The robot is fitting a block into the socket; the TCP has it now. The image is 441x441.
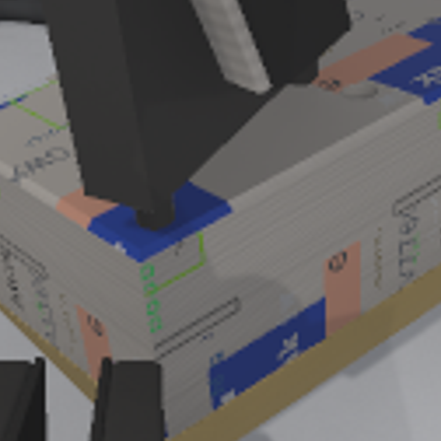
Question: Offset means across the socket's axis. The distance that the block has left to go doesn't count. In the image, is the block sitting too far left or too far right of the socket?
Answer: Left

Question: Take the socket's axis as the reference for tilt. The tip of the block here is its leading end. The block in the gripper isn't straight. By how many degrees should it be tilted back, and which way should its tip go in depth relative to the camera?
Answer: 2°, tip toward the camera

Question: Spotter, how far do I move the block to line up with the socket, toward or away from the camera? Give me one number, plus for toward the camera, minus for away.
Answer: -1.9 mm

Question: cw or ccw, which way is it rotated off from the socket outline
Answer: ccw

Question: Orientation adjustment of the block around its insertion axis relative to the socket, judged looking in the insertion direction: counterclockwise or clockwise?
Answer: clockwise

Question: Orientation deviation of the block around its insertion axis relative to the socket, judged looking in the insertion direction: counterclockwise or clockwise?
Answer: counterclockwise
